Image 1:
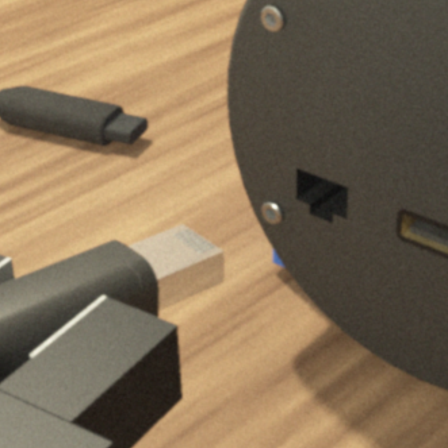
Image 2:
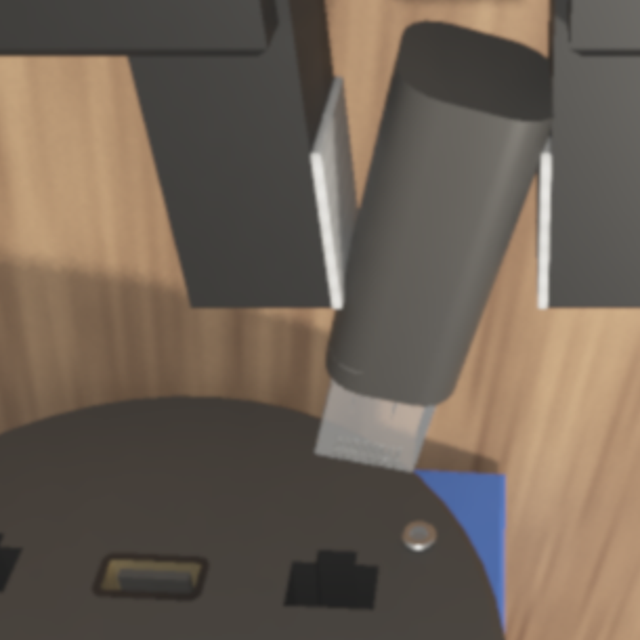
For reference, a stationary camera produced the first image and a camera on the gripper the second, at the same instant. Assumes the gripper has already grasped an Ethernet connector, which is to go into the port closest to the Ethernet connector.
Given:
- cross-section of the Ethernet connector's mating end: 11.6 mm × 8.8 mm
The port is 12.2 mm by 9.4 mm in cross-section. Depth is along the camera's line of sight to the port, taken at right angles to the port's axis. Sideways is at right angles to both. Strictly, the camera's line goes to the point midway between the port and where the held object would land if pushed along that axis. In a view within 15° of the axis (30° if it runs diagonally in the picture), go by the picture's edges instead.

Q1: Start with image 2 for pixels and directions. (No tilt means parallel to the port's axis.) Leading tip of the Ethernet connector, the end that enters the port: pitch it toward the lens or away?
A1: Toward the lens
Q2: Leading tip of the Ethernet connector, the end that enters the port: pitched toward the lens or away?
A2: Away
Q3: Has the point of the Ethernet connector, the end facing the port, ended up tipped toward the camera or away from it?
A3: Away from it
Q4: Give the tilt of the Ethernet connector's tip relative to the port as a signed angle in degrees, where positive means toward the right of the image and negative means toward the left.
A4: -11°
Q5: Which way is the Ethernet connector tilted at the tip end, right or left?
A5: Left
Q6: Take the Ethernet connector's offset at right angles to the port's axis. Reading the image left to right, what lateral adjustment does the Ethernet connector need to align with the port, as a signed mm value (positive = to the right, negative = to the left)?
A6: -5.0 mm
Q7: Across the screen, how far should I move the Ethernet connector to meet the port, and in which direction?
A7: 5.0 mm to the left
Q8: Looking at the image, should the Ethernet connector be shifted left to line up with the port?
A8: Yes
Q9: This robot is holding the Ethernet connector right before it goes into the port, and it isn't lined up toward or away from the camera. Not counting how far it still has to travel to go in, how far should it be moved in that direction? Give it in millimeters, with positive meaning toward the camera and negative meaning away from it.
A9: -0.9 mm
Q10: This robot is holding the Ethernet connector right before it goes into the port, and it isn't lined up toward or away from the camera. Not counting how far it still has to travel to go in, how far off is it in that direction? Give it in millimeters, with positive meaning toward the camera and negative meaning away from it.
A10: +0.9 mm
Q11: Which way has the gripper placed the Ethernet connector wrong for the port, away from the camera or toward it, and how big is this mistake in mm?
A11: Toward the camera, 0.9 mm.
